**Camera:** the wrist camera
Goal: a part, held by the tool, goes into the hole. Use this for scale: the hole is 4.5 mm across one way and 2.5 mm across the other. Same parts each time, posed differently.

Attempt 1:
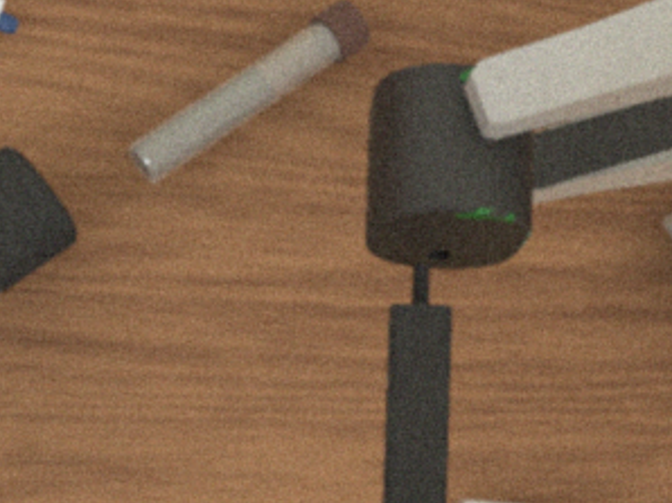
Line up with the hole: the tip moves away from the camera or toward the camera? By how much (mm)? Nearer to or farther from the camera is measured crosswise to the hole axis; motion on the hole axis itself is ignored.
1 mm away

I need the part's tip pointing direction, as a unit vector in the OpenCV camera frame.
[0.03, -1.00, 0.07]

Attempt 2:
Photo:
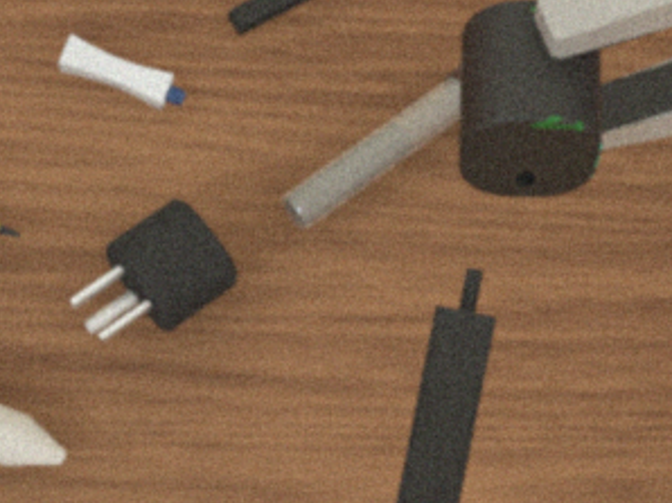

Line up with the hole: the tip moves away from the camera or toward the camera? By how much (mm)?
16 mm away

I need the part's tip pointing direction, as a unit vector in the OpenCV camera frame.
[0.20, -0.98, 0.02]

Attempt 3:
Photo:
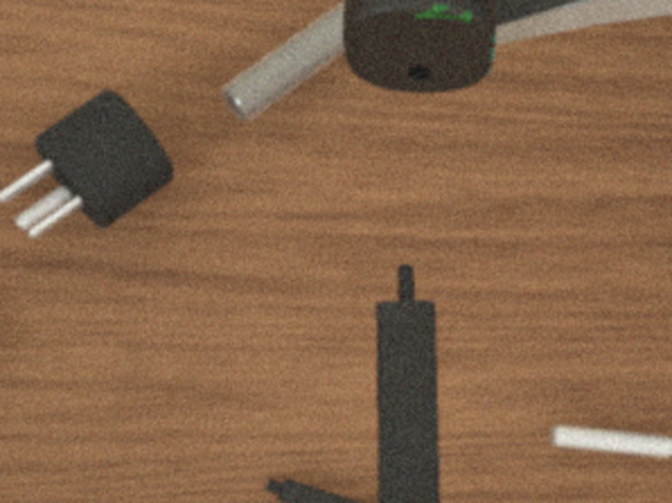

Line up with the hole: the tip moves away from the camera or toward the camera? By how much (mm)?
0 mm

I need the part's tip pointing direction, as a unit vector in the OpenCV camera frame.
[-0.03, -0.98, 0.20]

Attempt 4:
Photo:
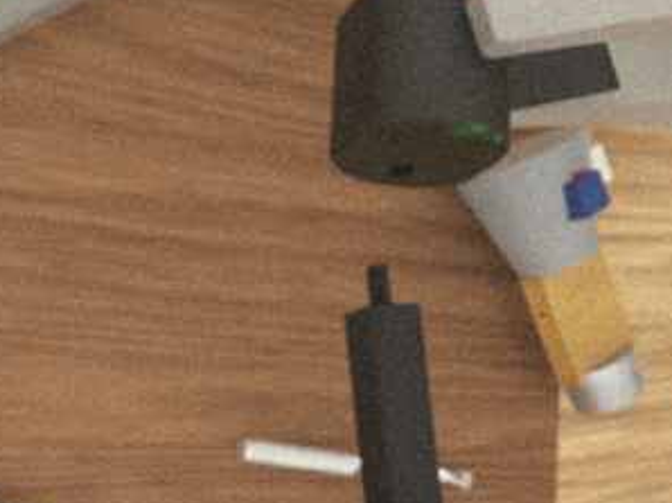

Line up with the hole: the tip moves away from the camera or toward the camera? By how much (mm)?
1 mm toward

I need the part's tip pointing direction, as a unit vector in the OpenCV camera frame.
[-0.12, -0.99, 0.08]

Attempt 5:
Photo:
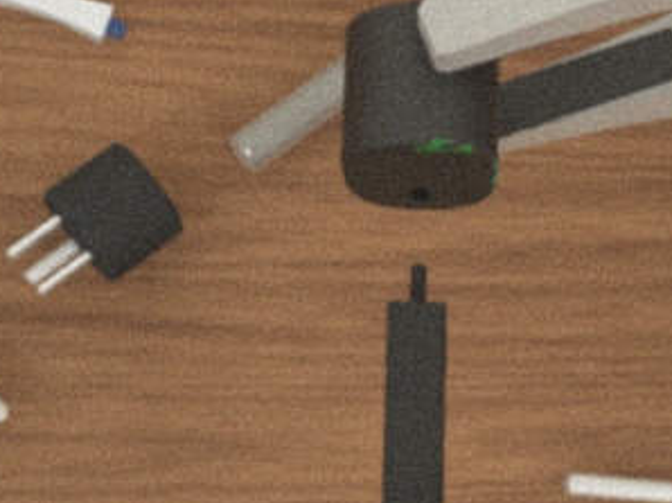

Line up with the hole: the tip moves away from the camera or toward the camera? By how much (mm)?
0 mm

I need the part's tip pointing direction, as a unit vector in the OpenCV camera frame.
[0.02, -0.98, 0.19]

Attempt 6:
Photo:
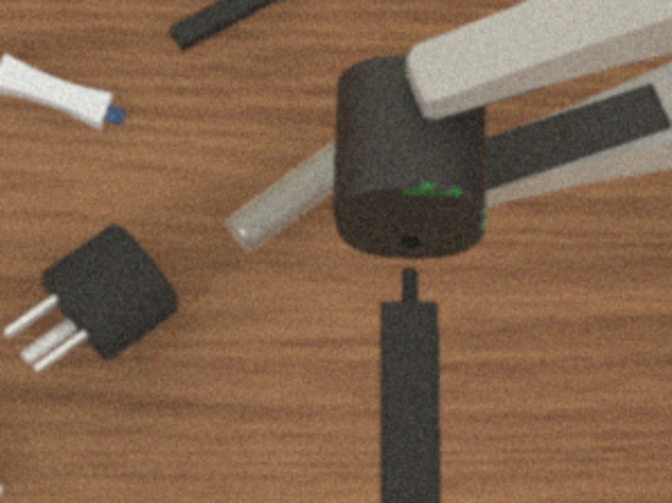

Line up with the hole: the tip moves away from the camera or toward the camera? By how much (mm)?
1 mm away

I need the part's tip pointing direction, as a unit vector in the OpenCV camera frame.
[-0.01, -0.96, 0.27]
